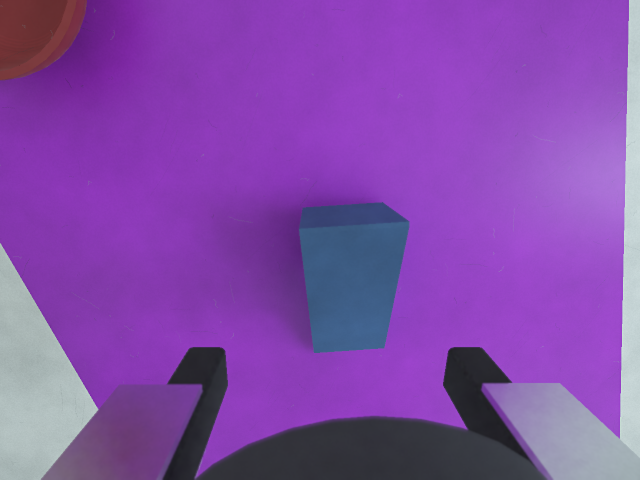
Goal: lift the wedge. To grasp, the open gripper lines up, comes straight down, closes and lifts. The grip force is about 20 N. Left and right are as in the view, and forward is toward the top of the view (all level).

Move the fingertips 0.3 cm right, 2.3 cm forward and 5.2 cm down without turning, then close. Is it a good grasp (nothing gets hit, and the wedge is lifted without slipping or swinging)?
Yes

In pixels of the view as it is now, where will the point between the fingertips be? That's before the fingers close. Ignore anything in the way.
(335, 258)

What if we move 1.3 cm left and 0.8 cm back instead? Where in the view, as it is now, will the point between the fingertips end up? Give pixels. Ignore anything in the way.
(302, 384)

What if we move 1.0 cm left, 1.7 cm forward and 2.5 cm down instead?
(310, 293)

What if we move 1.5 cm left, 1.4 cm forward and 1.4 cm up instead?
(294, 357)

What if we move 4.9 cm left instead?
(204, 367)

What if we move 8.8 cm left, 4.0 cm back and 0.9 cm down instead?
(130, 433)

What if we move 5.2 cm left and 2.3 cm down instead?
(214, 332)

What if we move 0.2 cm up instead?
(337, 369)

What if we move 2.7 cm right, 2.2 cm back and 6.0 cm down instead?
(374, 327)
